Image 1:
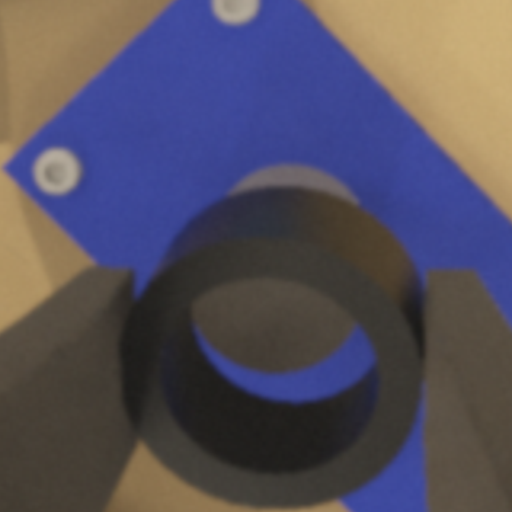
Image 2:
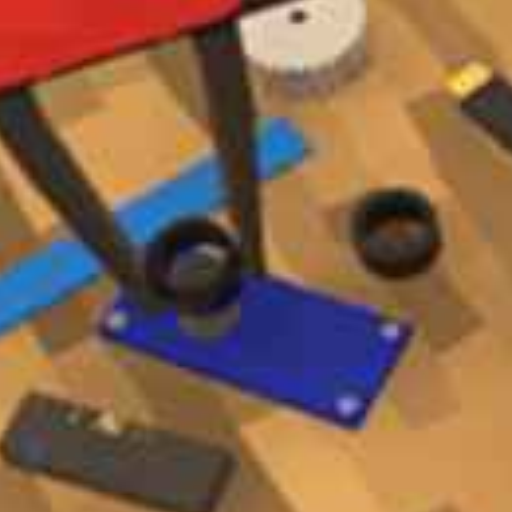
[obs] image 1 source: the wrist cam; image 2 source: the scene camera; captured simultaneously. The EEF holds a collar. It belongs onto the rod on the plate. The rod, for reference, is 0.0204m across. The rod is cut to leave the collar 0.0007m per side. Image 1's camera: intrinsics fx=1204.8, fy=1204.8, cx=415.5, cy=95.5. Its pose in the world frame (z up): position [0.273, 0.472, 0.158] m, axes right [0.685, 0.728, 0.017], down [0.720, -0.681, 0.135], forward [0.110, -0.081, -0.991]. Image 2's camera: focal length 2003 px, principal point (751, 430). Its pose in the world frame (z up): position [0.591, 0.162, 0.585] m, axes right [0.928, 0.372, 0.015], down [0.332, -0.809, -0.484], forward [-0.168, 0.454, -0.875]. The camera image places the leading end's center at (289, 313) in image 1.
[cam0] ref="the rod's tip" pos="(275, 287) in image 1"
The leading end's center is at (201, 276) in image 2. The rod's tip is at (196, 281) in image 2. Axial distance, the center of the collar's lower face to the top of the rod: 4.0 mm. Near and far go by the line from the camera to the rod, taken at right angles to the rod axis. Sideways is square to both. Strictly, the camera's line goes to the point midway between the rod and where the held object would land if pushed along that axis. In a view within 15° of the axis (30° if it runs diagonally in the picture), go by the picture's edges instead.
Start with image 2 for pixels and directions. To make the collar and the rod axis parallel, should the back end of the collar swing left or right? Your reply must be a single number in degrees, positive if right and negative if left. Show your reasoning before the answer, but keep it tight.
Leading end at (201, 276)
10 mm back along its center line: (193, 264)
If it were straight, that would be at (194, 259)
The difference has a component of 2.1 px left
At about 3.16 px/mm, that's 2.1 / 3.16 = 0.7 mm
Its back end leans asin(0.7 / 10) = 4° that way, so its leading end points right
=> 4
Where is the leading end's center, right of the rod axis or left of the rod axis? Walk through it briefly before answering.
Leading end at (201, 276), rod at (196, 281)
Gap along the axis ≈ 4.0 mm
Pushed straight on, it lands at (203, 283)
Its miss has a component of 6.0 px right
Scale that way ≈ 3.1 px/mm
Offset = 6.0 / 3.1 = 1.9 mm
=> Right
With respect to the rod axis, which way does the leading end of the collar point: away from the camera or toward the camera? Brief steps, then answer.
If it were straight, the collar would be seen about 36° from end-on
It's seen about 27° from end-on
Its back end leans 36 - 27 = 9° toward the camera, so its leading end points away from the camera
=> Away
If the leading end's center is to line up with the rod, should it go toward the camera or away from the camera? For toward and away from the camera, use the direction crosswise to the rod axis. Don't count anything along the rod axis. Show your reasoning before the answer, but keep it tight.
Image 2: leading end at (201, 276), rod at (196, 281)
Image 1: leading end at (289, 313), rod at (275, 287)
Let g be the gap along the axis, d the offset away from image 2's camera, and s the offset to the right in image 2
s ≈ 2.0 mm
In image 2 it looks 0.9 mm out along the axis: 0.59 g + 0.81 d = 0.9
In image 1 it looks 2.2 mm out along the axis: 0.3 g - 0.9 d - 0.32 s = 2.2
Solving: g = 4.0 mm, d = -1.8 mm
=> Away
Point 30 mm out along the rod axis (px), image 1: (241, 387)
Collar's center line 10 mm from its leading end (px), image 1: (275, 359)
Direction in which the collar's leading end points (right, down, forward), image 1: [0.05, -0.29, 0.96]
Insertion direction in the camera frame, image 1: [-0.02, -0.14, 0.99]
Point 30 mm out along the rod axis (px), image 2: (174, 229)
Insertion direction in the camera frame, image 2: [-0.01, 0.48, 0.87]
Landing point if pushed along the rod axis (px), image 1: (293, 302)
